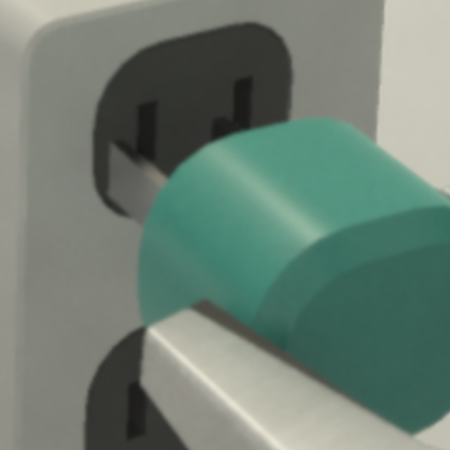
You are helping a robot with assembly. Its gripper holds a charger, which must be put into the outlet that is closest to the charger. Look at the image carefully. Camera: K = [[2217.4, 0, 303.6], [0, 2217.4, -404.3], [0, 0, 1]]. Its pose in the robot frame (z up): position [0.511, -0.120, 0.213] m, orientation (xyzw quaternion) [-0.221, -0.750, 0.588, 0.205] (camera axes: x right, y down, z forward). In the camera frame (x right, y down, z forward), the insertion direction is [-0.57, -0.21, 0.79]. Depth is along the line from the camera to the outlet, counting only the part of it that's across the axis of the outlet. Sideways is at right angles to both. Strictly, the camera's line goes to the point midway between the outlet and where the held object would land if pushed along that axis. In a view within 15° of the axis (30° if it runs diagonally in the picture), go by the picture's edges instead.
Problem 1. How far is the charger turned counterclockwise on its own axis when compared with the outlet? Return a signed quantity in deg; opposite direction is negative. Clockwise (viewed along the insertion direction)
0
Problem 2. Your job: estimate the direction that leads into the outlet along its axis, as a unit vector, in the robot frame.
[0.00, -1.00, 0.00]
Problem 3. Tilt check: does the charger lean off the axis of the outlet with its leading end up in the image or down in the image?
Up
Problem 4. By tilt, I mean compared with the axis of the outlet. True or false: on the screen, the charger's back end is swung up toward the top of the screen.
False
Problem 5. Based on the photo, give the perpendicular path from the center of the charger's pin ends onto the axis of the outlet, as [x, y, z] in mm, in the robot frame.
[-5.5, 0.0, 1.5]
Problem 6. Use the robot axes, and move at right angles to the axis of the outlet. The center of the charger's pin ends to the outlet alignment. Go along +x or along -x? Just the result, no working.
-x
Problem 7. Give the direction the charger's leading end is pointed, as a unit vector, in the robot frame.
[-0.05, -1.00, 0.00]
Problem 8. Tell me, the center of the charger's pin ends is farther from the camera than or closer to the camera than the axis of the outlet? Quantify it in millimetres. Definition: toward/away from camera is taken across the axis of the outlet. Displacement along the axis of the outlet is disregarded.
3 mm closer
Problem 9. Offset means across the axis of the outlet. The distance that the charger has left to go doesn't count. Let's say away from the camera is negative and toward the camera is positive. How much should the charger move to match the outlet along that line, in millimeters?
-3 mm
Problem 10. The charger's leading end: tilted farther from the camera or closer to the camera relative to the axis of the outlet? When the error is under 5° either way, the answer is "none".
none
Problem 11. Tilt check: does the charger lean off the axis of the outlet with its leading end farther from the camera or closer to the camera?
Farther
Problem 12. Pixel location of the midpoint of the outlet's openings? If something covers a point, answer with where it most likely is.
(195, 119)
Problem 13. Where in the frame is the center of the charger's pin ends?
(165, 153)
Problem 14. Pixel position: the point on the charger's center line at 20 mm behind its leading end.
(258, 235)
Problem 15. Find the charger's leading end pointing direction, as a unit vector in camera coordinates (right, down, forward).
[-0.53, -0.21, 0.82]
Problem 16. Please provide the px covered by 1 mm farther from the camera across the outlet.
6.7
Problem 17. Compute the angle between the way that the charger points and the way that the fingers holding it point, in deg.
13
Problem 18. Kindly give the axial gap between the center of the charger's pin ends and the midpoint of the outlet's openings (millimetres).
3
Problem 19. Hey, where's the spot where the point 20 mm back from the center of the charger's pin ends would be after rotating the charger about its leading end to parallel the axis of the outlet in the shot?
(267, 233)
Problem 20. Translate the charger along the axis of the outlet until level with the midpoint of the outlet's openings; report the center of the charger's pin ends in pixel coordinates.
(152, 143)
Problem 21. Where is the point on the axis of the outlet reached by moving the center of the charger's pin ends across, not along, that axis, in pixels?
(208, 129)
